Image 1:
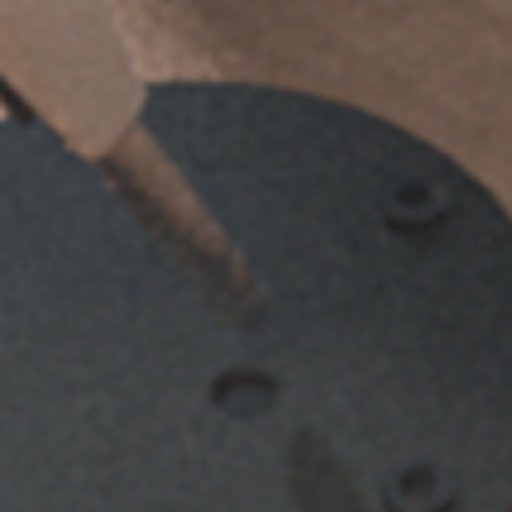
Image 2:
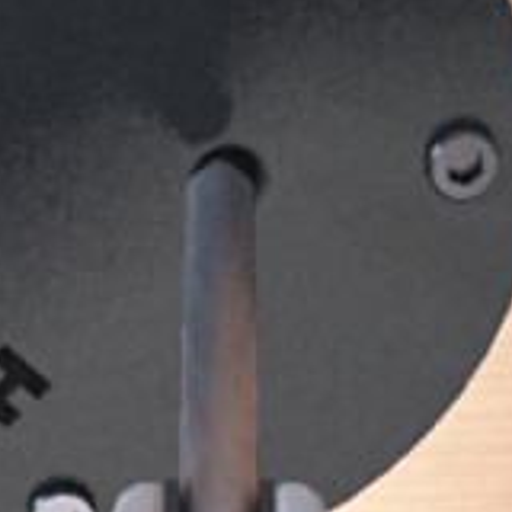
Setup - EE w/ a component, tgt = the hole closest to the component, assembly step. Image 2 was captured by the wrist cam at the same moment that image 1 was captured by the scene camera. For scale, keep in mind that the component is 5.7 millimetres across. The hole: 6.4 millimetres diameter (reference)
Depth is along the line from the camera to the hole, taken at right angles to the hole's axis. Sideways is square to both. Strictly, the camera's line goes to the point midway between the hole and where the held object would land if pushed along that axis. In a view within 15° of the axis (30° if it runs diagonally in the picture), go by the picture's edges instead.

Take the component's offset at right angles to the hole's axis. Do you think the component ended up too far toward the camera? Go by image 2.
Yes
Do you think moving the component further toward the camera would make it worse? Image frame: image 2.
Yes
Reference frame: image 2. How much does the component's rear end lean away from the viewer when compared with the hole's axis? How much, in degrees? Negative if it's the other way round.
+15
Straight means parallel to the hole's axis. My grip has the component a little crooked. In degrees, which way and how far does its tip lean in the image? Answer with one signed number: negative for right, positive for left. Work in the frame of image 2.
-14°
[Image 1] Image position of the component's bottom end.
(253, 320)
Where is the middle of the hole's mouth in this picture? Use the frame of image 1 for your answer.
(246, 391)
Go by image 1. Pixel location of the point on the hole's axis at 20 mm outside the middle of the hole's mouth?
(224, 241)
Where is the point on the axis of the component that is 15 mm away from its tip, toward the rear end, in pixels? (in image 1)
(187, 234)
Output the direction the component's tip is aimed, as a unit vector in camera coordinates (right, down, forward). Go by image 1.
[0.43, 0.66, 0.62]
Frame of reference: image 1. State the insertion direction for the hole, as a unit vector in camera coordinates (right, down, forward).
[0.12, 0.81, 0.57]
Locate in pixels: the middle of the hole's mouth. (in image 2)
(229, 181)
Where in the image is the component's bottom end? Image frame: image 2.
(219, 167)
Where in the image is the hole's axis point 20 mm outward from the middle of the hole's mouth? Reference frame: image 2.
(266, 273)
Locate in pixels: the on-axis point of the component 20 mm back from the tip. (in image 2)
(219, 333)
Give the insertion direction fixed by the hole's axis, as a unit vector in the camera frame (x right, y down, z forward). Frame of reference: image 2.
[-0.14, -0.50, 0.85]
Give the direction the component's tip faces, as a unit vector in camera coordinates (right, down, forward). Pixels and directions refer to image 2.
[0.00, -0.76, 0.66]
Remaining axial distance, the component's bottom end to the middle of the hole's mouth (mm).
6 mm
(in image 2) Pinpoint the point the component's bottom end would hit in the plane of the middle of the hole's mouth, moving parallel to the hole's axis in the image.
(210, 144)
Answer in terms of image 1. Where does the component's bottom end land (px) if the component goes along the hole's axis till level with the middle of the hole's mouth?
(259, 361)
